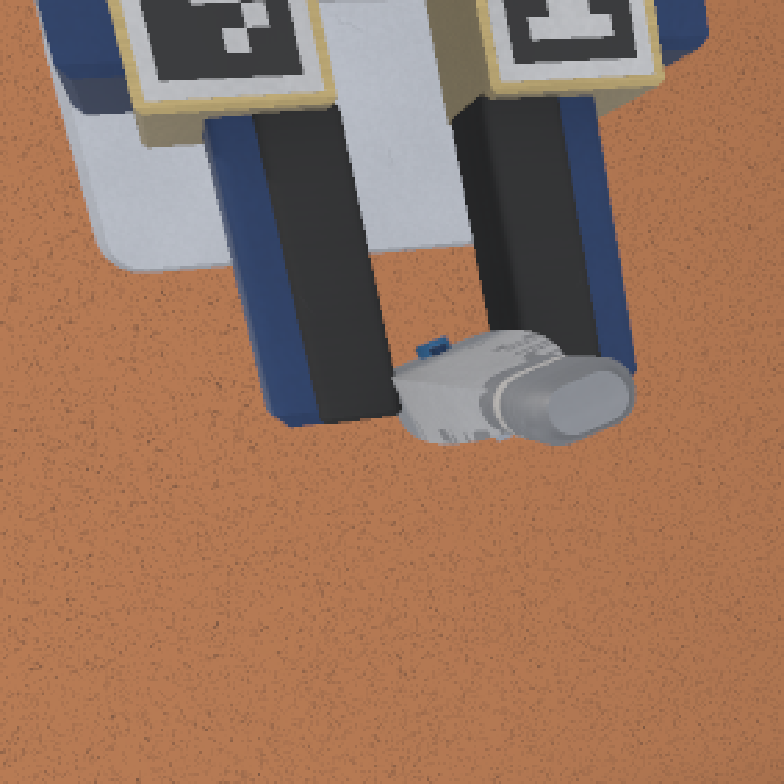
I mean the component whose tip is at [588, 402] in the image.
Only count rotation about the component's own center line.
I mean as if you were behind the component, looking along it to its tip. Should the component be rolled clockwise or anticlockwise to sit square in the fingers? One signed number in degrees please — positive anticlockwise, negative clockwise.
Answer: +15
